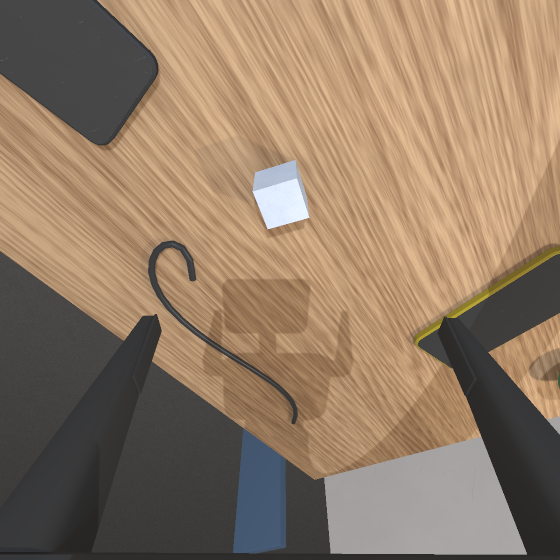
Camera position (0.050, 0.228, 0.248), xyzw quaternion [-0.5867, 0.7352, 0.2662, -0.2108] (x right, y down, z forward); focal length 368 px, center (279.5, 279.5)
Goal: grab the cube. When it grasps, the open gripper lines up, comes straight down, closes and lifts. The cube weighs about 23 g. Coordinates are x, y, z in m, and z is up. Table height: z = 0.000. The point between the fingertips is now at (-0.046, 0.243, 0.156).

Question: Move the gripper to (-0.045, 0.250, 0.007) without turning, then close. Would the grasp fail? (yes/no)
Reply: yes

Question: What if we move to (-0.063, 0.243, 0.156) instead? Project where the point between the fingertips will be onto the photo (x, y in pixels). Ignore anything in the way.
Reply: (308, 352)

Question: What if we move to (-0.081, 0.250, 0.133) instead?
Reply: (298, 340)

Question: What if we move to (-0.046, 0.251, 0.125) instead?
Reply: (278, 273)

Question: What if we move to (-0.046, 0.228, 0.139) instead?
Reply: (337, 285)

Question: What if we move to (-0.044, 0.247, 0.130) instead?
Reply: (286, 275)

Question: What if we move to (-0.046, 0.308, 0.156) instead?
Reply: (133, 349)

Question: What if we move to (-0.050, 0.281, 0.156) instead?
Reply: (204, 345)

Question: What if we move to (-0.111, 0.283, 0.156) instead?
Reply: (244, 427)
